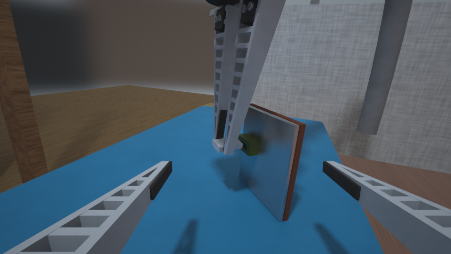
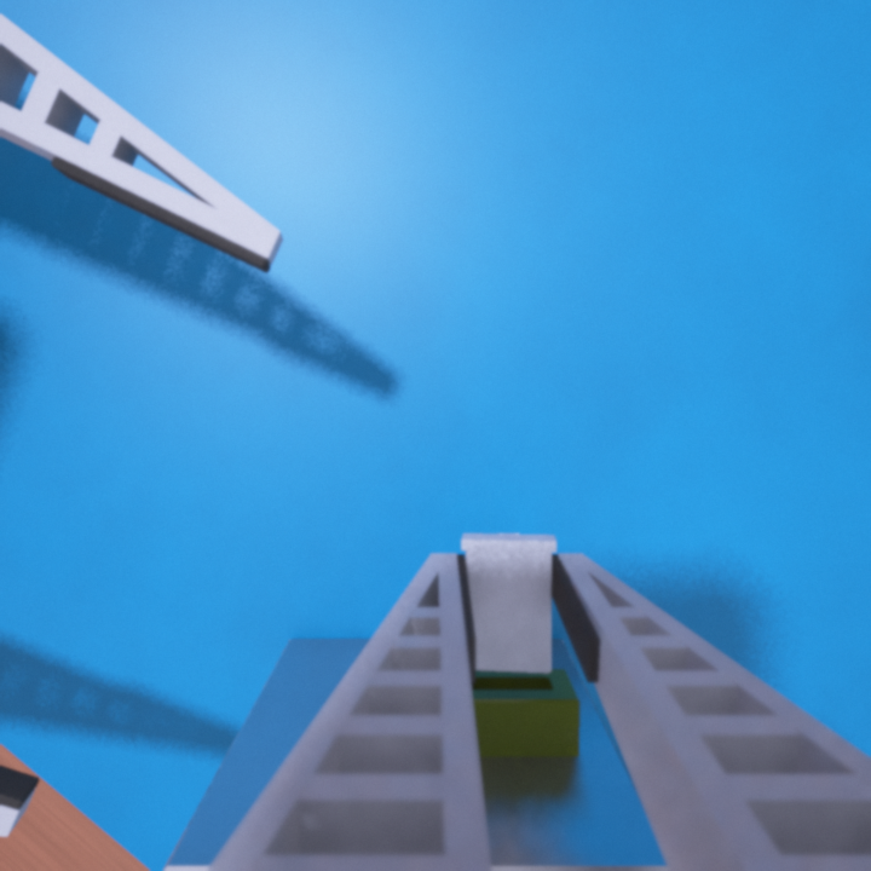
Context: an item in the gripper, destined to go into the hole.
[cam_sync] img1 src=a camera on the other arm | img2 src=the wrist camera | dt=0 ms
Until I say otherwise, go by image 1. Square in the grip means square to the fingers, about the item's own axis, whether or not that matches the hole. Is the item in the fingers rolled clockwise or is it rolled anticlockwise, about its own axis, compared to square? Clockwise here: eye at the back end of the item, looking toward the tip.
Clockwise

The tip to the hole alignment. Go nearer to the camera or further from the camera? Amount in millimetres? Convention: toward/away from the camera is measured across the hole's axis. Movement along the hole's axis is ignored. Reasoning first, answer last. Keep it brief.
Image 1: tip at (238, 142), hole at (242, 144)
Image 2: tip at (507, 666), hole at (509, 683)
Let g be the gap along the axis, d the offset away from image 1's camera, and s the offset downward in image 1
s ≈ -2.9 mm
In image 1 it looks 3.2 mm out along the axis: 0.88 g + 0.48 d = 3.2
In image 2 it looks -0.4 mm across the axis (right is positive): 0.85 d - 0.53 s = -0.4
Solving: g = 4.9 mm, d = -2.3 mm
Answer: 2.3 mm further

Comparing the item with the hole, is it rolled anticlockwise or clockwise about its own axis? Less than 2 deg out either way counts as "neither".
Clockwise
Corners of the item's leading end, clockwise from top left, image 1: (235, 136), (243, 143), (242, 148), (235, 140)
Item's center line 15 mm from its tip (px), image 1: (224, 144)
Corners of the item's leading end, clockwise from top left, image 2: (467, 660), (549, 663), (550, 673), (465, 670)
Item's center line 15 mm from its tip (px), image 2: (508, 587)
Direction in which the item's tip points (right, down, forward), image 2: [0.00, 1.00, 0.07]
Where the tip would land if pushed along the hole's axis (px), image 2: (507, 692)
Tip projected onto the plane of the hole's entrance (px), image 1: (243, 141)

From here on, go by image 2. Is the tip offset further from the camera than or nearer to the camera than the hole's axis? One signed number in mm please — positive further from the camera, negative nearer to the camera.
-3.7

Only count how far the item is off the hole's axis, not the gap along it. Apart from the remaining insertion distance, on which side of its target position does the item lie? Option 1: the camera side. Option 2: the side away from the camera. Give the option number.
1
